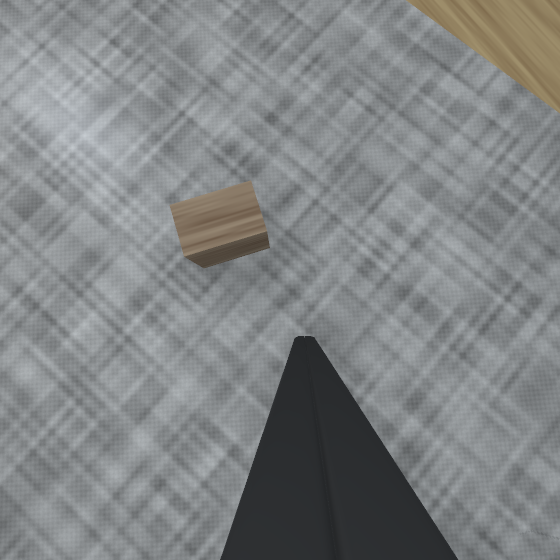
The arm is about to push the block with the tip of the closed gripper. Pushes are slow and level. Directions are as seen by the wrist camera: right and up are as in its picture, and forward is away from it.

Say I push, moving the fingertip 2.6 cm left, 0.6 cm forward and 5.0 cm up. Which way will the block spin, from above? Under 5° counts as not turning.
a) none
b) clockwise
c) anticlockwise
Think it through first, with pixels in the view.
The push goes from [304, 339] to [246, 229].
In the view, it goes mostly up.
The center of mass is at [225, 228]. Projected to the push's height, it's at [228, 234].
The push's line passes right of the center of mass.
Pushing up, right of the center of mass, turns it counterclockwise.
Answer: c
